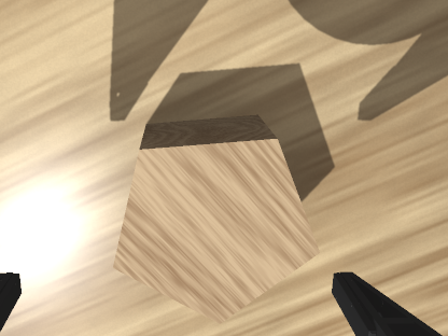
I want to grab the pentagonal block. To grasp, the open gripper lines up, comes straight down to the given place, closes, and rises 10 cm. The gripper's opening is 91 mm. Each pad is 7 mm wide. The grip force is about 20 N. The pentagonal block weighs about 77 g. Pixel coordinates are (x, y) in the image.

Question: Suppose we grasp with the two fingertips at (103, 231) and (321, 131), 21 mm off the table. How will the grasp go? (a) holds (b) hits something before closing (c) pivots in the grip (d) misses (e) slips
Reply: a
